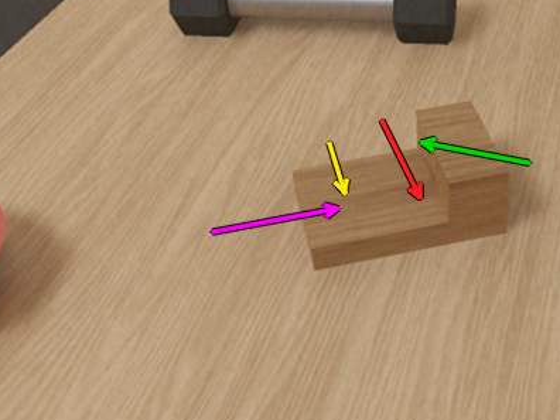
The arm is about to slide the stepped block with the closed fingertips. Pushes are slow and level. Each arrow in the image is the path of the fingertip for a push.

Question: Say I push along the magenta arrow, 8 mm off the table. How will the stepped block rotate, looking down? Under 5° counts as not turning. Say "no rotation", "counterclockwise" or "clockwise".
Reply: no rotation
